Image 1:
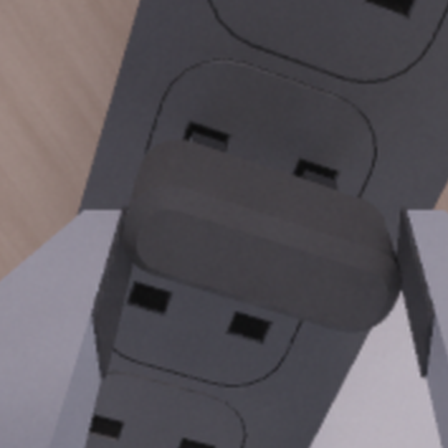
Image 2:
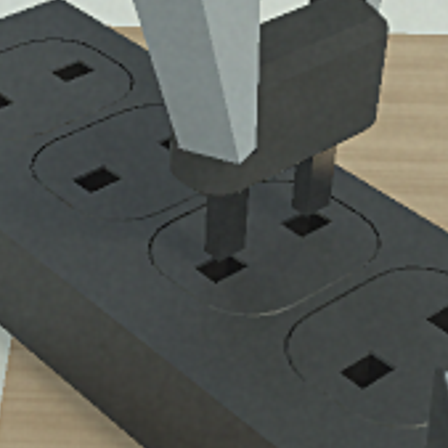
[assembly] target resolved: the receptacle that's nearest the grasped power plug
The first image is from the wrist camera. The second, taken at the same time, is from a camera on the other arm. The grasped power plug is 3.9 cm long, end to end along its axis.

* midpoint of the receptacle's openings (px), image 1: (260, 160)
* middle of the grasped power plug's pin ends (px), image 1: (261, 165)
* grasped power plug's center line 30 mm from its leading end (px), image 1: (264, 242)
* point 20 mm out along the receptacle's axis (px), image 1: (261, 207)
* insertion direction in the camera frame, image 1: [-0.02, -0.50, 0.87]
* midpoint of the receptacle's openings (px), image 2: (264, 243)
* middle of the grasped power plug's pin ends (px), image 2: (268, 229)
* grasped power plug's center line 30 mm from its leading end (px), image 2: (280, 84)
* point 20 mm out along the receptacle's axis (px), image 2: (271, 151)
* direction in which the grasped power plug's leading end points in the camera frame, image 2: [-0.03, 0.70, 0.71]
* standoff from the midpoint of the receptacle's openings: 4 mm
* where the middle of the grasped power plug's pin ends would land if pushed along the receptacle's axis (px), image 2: (267, 245)
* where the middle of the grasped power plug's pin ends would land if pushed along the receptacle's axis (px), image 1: (261, 157)
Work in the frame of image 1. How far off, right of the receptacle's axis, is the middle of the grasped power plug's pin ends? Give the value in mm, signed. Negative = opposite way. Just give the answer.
0
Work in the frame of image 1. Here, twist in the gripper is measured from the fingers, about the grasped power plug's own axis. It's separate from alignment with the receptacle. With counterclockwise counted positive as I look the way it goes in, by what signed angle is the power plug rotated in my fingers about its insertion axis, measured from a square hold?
-20.4°
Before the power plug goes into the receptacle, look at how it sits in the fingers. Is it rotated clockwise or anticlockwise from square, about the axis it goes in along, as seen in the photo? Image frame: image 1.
It's rotated clockwise from square.
